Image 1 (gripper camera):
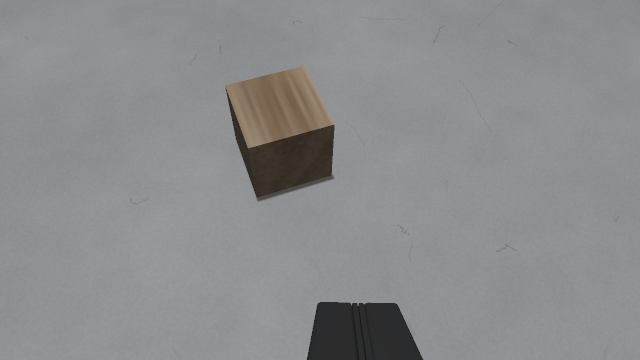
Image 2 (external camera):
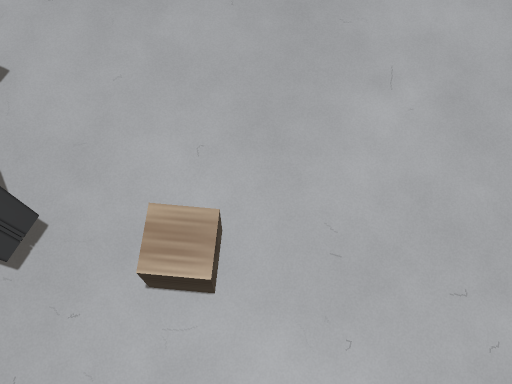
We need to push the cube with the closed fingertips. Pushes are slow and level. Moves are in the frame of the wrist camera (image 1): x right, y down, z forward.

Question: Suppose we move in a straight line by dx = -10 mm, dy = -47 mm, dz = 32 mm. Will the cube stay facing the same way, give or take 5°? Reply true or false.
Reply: false
